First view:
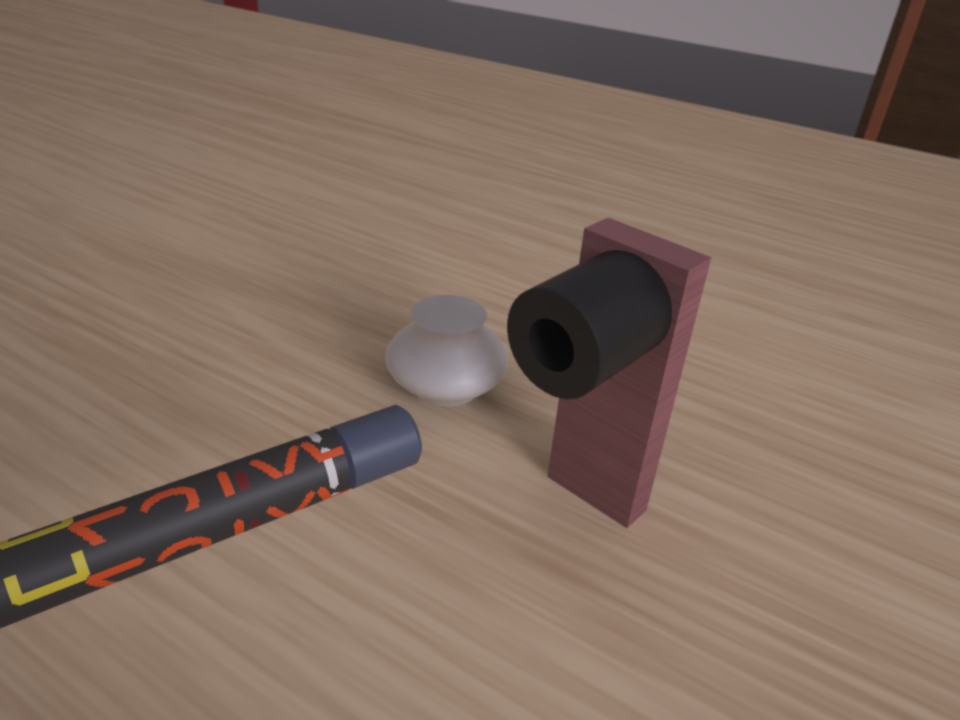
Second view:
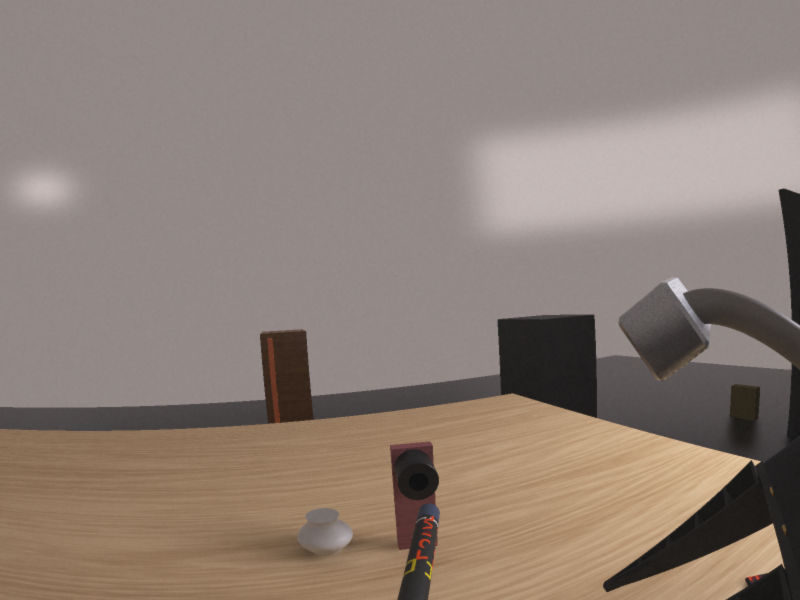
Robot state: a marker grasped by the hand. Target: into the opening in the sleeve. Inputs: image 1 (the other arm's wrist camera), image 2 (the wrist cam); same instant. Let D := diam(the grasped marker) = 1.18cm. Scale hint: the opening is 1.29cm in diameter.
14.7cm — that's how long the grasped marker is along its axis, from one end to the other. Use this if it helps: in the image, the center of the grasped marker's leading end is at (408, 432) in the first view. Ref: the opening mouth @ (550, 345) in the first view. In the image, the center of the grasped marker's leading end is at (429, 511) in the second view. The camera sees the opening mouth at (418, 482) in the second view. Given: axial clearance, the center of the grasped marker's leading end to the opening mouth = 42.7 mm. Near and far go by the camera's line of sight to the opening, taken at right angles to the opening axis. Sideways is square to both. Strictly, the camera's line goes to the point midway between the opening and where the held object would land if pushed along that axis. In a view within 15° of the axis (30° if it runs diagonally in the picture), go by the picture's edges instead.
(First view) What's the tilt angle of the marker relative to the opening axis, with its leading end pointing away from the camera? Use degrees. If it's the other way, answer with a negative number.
-10
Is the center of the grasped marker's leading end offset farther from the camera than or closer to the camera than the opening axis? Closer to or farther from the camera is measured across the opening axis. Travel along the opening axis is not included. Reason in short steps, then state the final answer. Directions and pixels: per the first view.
The first view: leading end at (408, 432), opening at (550, 345)
The second view: leading end at (429, 511), opening at (418, 482)
Let g be the gap along the axis, d the offset away from the first view's camera, and s the offset downward in the first view
s ≈ 0.7 mm
In the first view it looks 31.2 mm out along the axis: 0.72 g + 0.69 d = 31.2
In the second view it looks -0.2 mm across the axis (right is positive): -0.83 d + 0.56 s = -0.2
Solving: g = 42.6 mm, d = 0.7 mm
Answer: farther
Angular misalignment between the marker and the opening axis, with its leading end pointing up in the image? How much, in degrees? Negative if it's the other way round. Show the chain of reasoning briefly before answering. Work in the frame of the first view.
Leading end at (408, 432)
50 mm back along its center line: (128, 537)
If it were straight, that would be at (155, 582)
The difference has a component of 54.7 px up in the image
At about 6.61 px/mm, that's 54.7 / 6.61 = 8.3 mm
Its back end leans asin(8.3 / 50) = 10° that way, so its leading end points down in the image
Answer: -10
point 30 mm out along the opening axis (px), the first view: (456, 400)
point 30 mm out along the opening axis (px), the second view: (425, 501)
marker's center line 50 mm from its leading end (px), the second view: (420, 561)
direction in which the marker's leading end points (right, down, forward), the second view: [0.14, 0.00, 0.99]
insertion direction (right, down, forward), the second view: [-0.09, 0.03, 1.00]
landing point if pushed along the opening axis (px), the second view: (418, 483)
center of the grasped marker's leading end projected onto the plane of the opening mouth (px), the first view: (550, 349)
